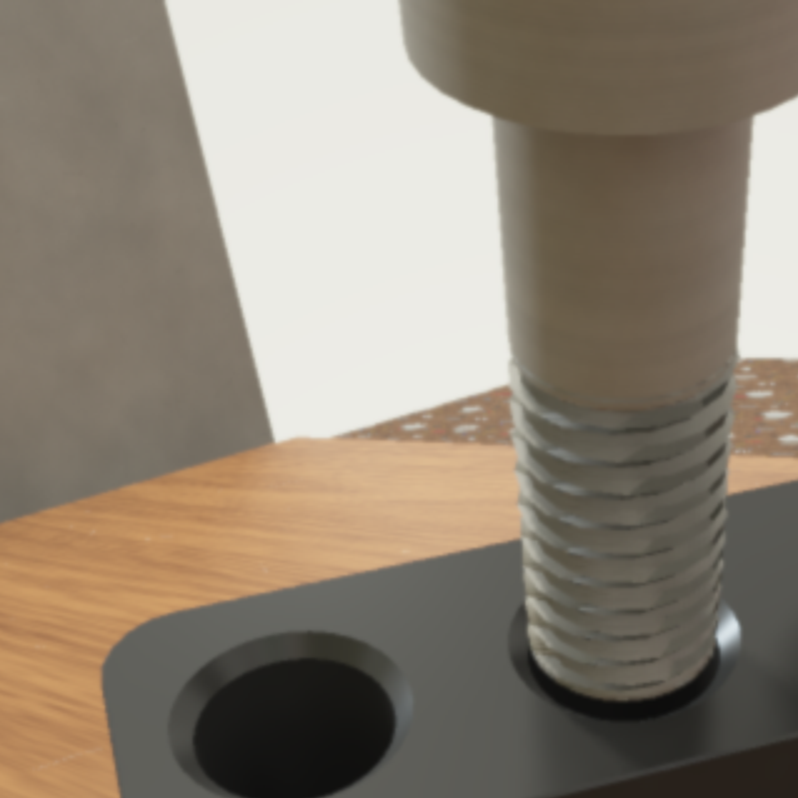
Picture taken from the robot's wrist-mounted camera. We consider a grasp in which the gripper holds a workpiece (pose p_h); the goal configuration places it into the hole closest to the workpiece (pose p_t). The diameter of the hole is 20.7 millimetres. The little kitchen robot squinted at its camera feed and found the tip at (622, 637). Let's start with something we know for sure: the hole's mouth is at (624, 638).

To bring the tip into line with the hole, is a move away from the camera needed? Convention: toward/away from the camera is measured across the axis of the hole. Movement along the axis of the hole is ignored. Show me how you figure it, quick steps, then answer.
Tip at (622, 637), hole at (624, 638)
Gap along the axis ≈ 2.8 mm
Pushed straight in, it lands at (622, 658)
Its miss has a component of 20.0 px towards the camera
Scale that way ≈ 6.55 px/mm
Offset = 20.0 / 6.55 = 3.1 mm
So: yes
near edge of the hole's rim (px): (624, 707)
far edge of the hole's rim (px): (624, 573)
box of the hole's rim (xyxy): [527, 574, 721, 707]
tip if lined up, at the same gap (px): (624, 617)
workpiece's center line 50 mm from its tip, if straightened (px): (622, 125)
